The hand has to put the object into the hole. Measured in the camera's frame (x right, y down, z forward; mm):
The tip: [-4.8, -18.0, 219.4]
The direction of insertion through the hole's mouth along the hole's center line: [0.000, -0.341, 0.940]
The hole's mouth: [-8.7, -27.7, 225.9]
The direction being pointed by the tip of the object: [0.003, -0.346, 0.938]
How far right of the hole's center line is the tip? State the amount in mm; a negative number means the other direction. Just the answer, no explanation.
4

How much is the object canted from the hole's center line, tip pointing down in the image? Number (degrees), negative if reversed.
0

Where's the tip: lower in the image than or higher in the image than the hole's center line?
Lower

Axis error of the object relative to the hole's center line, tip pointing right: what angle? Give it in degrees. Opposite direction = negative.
0
